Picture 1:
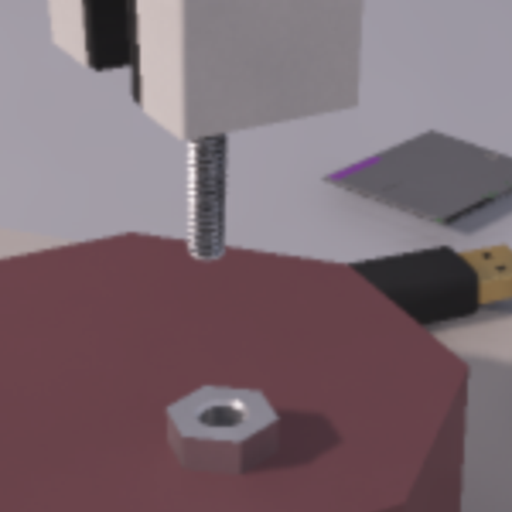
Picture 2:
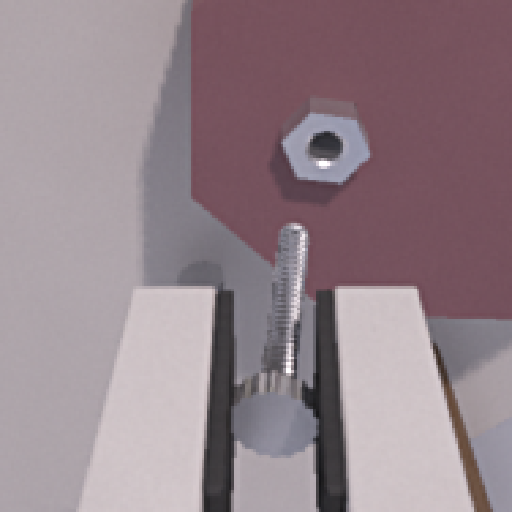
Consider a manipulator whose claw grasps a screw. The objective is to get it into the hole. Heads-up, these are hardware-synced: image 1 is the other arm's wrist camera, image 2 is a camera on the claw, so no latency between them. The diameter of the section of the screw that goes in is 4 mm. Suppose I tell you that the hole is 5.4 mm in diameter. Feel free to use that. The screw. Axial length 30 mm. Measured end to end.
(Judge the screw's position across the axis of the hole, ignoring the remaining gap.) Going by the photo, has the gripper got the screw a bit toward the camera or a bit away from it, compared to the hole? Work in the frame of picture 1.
A bit toward the camera, 6 mm.
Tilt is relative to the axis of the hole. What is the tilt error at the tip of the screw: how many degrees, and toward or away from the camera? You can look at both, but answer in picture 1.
4° away from the camera
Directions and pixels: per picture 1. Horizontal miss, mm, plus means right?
-1 mm
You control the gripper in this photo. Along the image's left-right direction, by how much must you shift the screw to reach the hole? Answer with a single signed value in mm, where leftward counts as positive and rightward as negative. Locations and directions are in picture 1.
-1 mm
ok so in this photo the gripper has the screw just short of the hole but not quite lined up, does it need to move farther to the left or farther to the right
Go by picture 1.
farther to the right
